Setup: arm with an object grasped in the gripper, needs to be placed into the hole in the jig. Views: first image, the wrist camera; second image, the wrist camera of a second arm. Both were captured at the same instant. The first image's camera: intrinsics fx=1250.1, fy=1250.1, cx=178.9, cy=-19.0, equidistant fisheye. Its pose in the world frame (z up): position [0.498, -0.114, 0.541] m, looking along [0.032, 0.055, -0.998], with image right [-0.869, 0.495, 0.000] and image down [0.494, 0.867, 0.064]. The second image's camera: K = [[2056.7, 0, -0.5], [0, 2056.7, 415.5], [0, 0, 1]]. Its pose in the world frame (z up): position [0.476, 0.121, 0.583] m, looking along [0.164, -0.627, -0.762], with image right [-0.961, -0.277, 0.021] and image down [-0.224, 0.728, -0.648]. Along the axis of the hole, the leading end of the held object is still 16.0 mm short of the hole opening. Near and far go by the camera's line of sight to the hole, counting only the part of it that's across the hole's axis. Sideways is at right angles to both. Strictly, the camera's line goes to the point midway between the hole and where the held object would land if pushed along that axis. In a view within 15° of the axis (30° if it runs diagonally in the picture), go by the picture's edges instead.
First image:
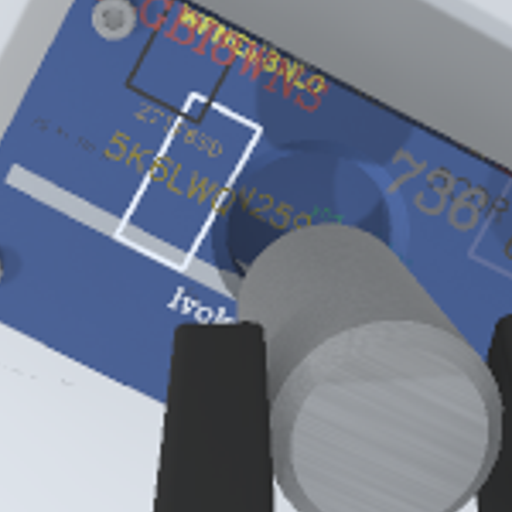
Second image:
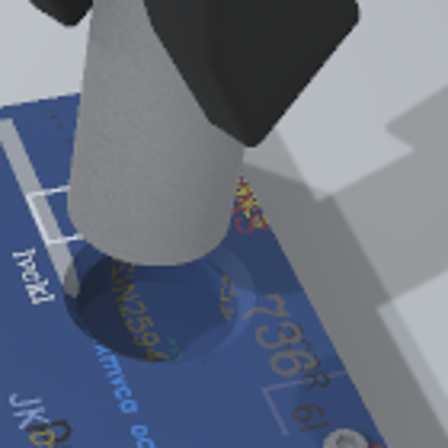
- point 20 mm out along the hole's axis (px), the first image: [329, 283]
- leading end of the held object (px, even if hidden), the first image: [323, 305]
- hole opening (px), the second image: [159, 291]
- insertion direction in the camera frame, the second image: [-0.02, 0.65, 0.76]
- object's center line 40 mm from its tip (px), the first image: [383, 427]
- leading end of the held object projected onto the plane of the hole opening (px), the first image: [309, 266]
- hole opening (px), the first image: [311, 237]
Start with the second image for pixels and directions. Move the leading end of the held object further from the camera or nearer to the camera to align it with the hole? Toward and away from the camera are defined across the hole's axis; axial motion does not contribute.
further
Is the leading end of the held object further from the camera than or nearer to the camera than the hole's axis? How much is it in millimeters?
nearer, 3 mm
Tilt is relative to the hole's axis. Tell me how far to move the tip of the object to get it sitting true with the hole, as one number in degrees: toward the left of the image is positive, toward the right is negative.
-3°
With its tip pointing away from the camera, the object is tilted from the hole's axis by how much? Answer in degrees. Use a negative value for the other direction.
-1
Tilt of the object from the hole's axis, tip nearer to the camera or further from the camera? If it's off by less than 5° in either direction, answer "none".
none
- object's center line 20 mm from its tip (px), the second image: [167, 96]
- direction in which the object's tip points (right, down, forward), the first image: [-0.02, -0.01, 1.00]
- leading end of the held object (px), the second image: [146, 219]
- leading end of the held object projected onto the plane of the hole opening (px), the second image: [137, 306]
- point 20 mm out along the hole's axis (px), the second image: [171, 181]
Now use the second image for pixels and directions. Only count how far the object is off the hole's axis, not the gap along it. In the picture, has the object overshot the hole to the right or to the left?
It has overshot to the left.
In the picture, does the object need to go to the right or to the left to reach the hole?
It needs to go to the right.
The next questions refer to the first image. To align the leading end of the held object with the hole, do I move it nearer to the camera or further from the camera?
nearer
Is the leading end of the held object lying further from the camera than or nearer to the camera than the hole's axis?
further
